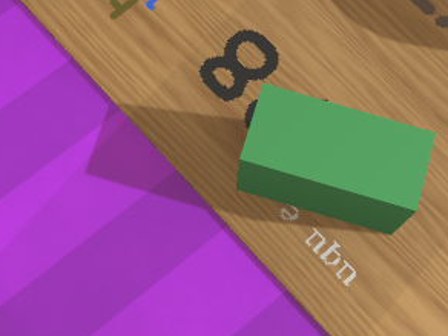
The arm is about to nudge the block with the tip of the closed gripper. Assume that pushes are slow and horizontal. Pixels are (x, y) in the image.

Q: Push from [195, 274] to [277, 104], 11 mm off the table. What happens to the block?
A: It slides, and turns clockwise by about 50° (seen from above).
